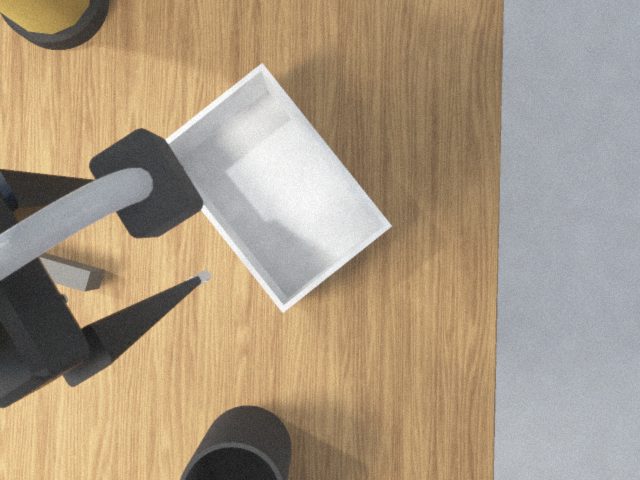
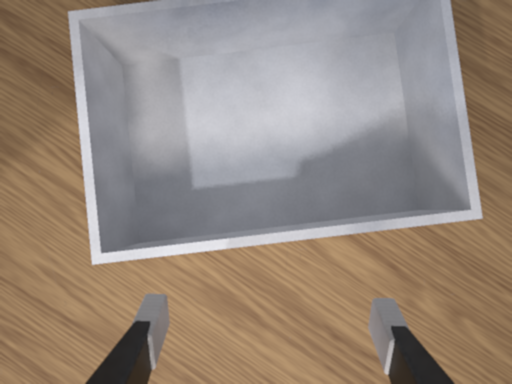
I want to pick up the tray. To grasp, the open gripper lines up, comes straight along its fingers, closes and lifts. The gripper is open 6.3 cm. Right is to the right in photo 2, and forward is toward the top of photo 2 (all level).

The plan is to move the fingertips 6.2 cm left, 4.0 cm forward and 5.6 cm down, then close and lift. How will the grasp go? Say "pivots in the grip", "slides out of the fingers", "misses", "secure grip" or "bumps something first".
secure grip

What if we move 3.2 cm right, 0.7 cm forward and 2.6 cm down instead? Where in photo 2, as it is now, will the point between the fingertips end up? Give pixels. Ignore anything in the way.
(351, 275)
